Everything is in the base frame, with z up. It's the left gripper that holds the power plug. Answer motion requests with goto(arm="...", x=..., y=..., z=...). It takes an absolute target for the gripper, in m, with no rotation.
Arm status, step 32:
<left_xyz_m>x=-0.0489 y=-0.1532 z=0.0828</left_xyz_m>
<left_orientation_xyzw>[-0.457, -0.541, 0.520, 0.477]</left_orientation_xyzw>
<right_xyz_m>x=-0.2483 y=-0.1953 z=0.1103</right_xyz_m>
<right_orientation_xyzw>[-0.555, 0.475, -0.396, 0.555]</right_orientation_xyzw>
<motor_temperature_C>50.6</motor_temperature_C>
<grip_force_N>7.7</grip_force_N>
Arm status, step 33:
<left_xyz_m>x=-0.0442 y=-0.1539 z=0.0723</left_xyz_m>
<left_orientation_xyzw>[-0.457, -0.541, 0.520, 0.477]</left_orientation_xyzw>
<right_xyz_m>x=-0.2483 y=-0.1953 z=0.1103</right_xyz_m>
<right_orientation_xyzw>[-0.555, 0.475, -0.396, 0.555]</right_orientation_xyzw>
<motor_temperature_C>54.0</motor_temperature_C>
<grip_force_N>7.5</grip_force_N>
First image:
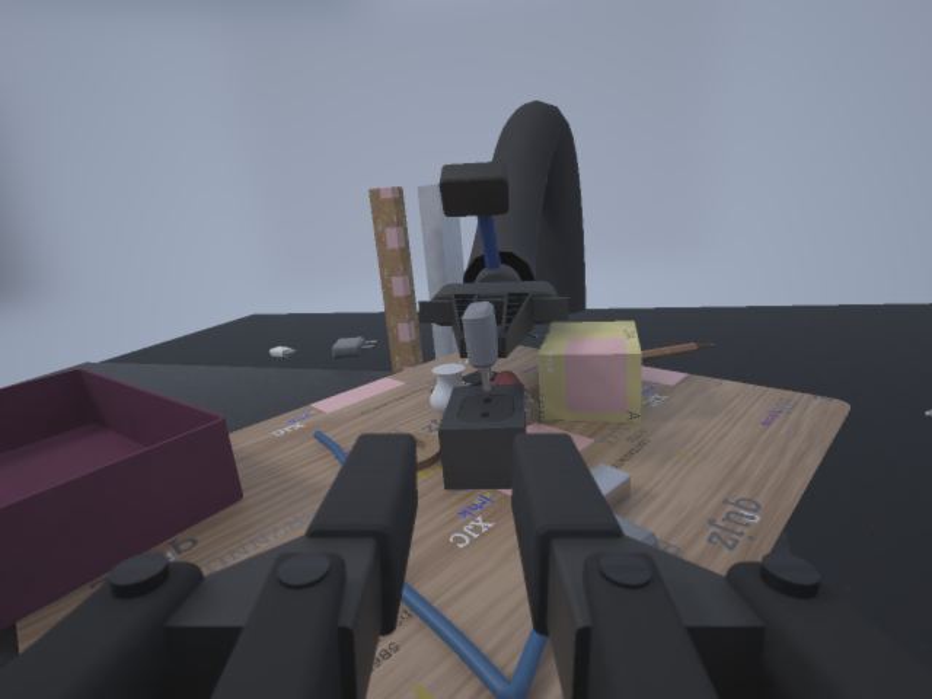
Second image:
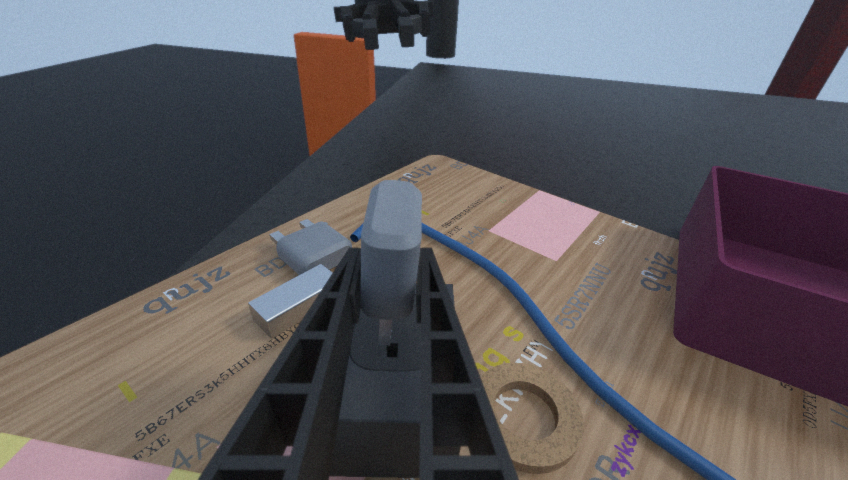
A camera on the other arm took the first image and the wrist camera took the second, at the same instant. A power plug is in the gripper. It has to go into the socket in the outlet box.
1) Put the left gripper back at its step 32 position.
goto(arm="left", x=-0.0489, y=-0.1532, z=0.0828)

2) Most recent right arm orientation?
[-0.555, 0.475, -0.396, 0.555]

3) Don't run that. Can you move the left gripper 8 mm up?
goto(arm="left", x=-0.0442, y=-0.1539, z=0.0803)
